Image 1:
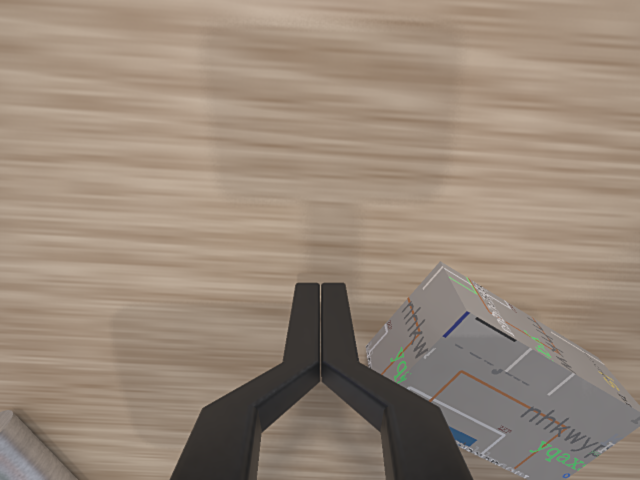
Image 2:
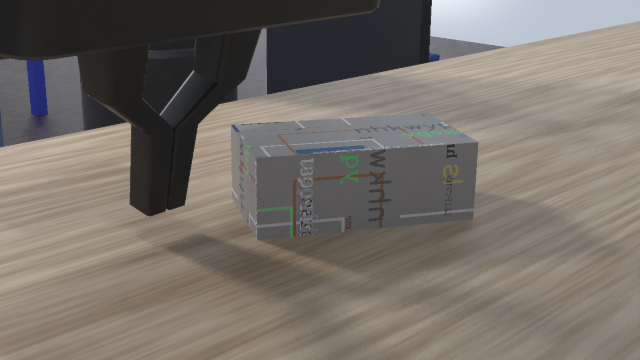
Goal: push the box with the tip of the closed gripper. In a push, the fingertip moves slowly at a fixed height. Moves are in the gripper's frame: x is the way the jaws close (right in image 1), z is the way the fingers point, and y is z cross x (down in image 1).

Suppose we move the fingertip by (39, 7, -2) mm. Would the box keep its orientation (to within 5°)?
No

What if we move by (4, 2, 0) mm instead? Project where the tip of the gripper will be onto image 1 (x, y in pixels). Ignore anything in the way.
(333, 298)

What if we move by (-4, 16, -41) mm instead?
(303, 463)

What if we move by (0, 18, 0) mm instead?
(320, 333)

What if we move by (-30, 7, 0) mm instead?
(224, 310)

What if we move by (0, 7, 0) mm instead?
(320, 311)
